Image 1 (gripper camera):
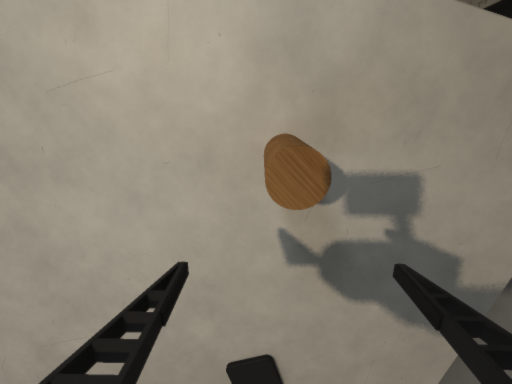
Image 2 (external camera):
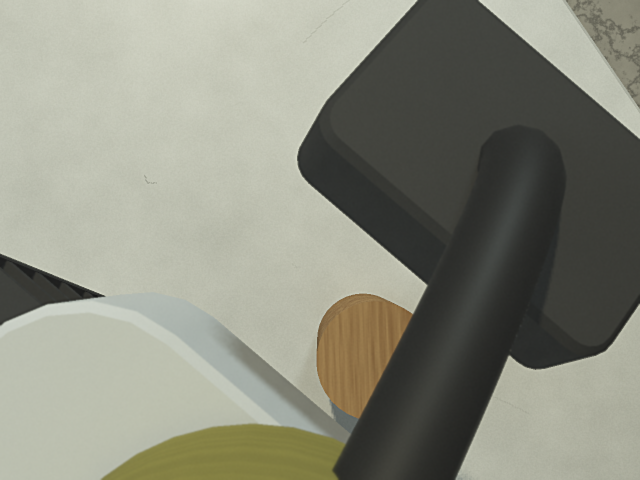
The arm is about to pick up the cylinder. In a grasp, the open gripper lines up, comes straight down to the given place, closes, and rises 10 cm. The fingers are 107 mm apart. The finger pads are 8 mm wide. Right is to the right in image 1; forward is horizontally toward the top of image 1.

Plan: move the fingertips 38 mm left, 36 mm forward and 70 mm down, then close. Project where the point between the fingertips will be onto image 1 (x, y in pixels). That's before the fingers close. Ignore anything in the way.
[231, 171]

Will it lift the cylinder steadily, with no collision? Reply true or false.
false

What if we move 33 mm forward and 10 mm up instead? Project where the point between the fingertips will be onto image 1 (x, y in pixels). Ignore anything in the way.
[295, 217]

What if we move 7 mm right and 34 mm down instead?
[294, 238]
